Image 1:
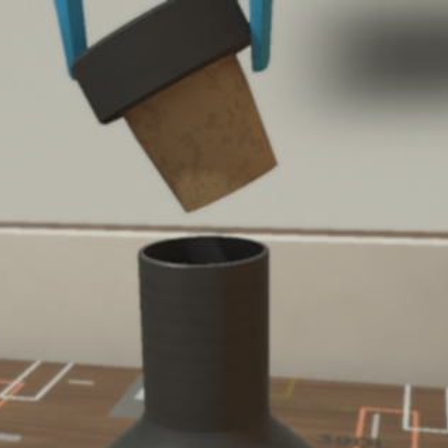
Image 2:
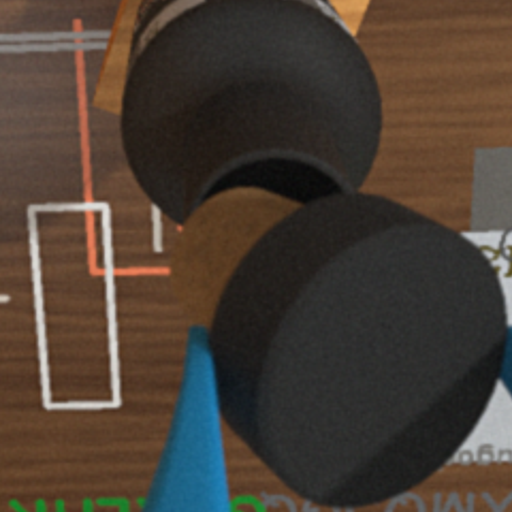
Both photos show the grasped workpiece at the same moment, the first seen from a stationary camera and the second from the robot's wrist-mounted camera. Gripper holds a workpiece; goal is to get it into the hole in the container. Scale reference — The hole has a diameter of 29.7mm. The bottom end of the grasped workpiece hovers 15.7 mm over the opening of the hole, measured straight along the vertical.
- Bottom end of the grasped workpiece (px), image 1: (231, 188)
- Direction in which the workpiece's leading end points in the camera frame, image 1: [0.47, 0.86, 0.19]
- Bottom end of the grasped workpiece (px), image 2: (235, 257)
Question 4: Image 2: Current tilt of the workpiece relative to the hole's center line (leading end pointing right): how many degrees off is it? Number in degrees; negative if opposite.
-26.7
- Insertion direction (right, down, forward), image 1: [0.04, 0.95, 0.32]
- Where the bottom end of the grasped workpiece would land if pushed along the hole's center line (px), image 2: (230, 218)
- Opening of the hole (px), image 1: (203, 249)
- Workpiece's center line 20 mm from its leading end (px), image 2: (302, 306)
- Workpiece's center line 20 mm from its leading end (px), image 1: (191, 110)
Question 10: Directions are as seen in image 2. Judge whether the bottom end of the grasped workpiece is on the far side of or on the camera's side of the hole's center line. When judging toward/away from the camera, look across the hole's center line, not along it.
Camera's side
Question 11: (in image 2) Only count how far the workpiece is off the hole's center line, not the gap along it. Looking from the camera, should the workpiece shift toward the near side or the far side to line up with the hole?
Far side
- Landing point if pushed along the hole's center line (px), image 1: (232, 253)
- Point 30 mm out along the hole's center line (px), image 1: (200, 124)
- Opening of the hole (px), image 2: (274, 234)
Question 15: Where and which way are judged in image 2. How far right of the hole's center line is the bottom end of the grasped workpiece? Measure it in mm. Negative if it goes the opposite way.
-7.3
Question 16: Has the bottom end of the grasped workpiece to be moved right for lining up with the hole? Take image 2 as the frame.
Yes
